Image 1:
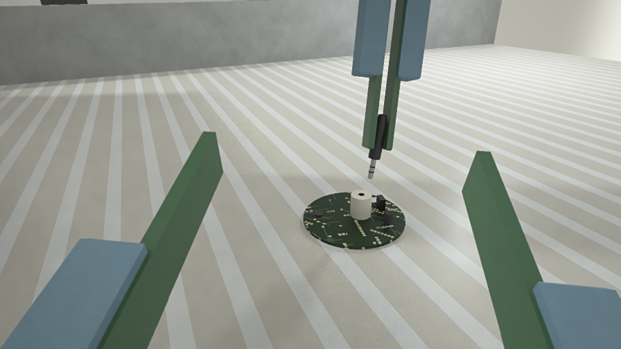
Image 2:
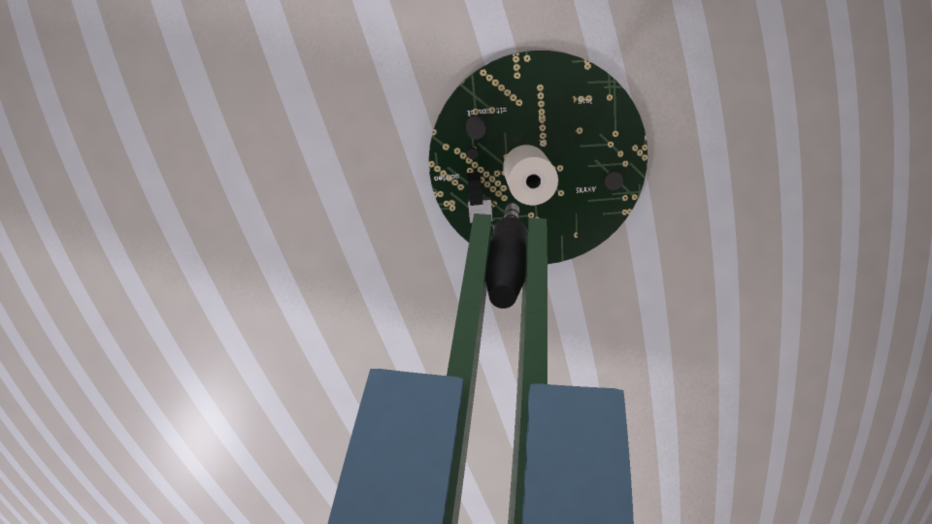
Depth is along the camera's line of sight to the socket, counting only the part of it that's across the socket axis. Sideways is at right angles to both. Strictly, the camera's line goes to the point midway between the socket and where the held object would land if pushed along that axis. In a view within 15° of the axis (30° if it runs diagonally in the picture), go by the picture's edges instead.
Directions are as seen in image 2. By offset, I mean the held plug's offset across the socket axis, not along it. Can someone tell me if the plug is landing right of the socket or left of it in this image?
It's landing left of it.
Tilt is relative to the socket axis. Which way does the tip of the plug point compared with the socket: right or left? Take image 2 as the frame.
Right
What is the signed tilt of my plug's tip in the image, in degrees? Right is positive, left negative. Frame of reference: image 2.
9.2°
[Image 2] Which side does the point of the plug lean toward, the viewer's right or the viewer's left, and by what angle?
The viewer's right, 9.2°
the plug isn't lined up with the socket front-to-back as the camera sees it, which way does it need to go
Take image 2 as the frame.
forward, toward the camera
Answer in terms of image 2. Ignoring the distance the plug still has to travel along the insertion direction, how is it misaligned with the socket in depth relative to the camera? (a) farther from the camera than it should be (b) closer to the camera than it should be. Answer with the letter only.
a
